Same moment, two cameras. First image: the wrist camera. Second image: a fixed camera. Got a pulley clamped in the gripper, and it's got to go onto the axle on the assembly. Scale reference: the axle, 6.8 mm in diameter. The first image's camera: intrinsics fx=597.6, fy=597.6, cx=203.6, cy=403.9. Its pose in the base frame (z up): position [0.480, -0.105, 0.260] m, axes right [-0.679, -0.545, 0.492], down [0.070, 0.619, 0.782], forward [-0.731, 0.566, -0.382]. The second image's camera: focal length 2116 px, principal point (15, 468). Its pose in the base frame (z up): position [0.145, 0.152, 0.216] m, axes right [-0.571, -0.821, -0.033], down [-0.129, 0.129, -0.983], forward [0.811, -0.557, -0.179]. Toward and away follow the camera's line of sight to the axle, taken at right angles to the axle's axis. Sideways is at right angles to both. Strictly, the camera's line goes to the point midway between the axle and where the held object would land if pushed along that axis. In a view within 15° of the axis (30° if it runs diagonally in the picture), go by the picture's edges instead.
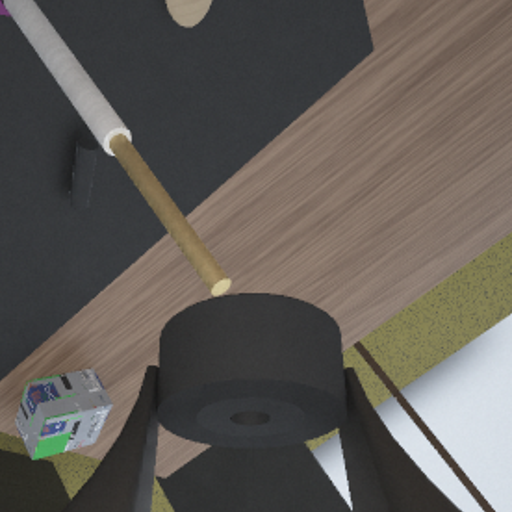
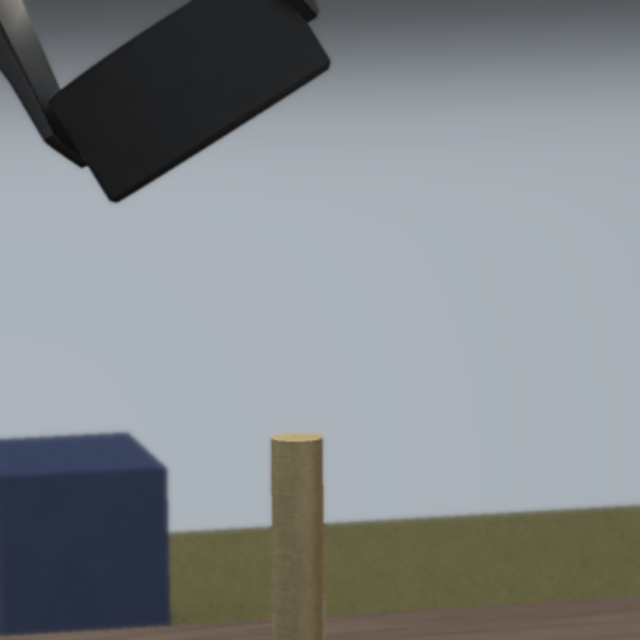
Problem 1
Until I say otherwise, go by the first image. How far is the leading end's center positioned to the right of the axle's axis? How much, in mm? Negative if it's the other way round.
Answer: -1.7
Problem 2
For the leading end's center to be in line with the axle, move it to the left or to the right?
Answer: right
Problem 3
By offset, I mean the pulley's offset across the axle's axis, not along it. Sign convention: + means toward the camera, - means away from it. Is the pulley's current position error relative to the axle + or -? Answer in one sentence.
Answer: The error is +.
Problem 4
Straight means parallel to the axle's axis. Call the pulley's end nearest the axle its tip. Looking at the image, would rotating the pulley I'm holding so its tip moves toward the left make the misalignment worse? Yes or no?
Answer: No
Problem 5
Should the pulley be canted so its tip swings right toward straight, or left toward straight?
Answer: Left
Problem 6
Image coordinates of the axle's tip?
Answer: (221, 287)
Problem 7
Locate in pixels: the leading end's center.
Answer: (249, 340)
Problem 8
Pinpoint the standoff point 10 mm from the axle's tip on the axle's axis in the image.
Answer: (238, 312)
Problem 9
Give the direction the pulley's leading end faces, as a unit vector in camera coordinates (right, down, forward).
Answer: [0.02, -0.92, 0.38]
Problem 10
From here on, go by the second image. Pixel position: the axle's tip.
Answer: (296, 437)
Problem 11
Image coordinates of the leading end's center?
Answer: (222, 136)
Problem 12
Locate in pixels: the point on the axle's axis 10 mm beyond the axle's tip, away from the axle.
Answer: (296, 360)
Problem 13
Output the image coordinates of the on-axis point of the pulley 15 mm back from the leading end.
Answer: (167, 47)
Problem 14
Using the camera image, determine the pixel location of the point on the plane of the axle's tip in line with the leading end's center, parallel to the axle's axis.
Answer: (226, 394)
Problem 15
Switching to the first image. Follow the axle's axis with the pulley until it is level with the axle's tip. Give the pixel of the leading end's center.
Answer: (165, 220)
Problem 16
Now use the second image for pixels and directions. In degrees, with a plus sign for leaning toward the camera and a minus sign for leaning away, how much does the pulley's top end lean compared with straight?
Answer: -2°
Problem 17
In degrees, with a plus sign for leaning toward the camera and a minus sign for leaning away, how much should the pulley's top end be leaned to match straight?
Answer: +2°
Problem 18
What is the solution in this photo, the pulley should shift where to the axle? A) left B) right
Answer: B
